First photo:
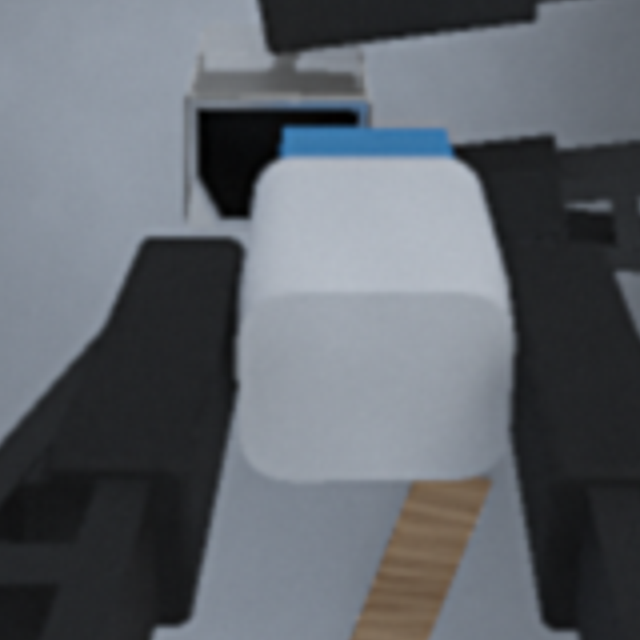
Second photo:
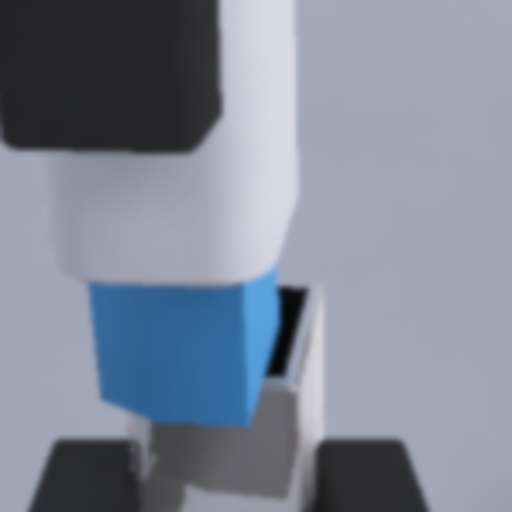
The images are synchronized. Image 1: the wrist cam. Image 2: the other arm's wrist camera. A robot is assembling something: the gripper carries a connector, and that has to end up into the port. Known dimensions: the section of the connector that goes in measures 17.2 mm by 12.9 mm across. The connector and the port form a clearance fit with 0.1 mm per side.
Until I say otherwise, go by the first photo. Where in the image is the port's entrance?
(277, 165)
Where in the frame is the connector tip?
(364, 182)
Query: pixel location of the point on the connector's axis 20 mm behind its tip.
(369, 270)
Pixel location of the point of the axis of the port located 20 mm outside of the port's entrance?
(272, 248)
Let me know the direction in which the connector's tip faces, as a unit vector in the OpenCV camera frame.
[-0.04, -0.29, 0.96]
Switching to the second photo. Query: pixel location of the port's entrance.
(230, 325)
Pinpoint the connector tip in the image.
(191, 369)
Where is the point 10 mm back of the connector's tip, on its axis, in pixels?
(184, 265)
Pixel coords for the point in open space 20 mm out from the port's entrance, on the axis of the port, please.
(222, 124)
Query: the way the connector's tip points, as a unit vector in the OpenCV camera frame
[0.04, 0.91, 0.41]
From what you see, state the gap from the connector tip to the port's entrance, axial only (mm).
0.8
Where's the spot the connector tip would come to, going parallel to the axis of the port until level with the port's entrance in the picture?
(192, 377)
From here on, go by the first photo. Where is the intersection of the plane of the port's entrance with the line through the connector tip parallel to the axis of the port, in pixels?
(364, 179)
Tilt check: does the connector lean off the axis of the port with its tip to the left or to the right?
right
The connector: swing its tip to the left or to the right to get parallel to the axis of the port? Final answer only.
left
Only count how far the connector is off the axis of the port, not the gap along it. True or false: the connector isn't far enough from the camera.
False
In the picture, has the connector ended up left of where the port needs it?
No
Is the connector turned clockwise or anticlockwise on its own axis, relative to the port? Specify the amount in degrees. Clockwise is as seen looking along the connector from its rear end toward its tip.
1° anticlockwise
